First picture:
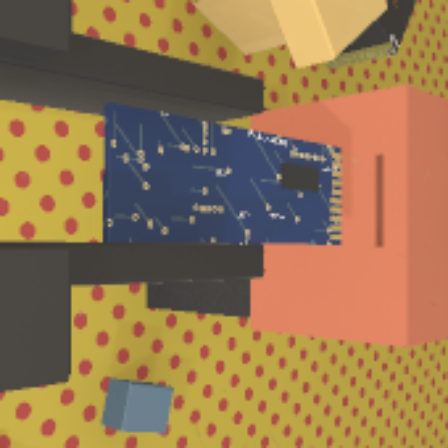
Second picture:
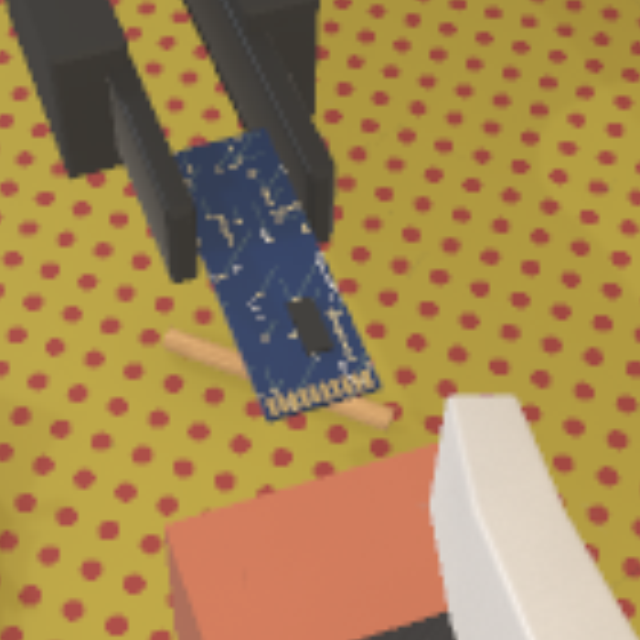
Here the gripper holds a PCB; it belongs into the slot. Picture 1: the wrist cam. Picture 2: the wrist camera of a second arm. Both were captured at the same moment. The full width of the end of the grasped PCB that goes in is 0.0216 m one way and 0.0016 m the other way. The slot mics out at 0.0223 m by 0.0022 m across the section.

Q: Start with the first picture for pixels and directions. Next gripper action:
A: It's lined up and straight, so guide it straight in.
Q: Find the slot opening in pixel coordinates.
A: (378,200)
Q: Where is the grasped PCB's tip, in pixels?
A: (338,196)
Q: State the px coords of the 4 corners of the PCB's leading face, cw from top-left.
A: (335,148), (341,147), (341,244), (335,244)
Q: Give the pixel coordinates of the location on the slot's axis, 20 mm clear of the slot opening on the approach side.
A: (331,195)
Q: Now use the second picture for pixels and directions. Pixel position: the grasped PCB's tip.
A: (325,404)
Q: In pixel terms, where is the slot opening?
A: (359,485)
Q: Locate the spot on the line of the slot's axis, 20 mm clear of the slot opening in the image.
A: (319,390)
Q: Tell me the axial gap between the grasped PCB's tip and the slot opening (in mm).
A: 17 mm
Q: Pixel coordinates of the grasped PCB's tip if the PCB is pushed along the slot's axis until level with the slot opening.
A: (359,485)
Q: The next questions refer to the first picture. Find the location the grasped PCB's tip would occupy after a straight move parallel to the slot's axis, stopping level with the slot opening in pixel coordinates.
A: (378,200)
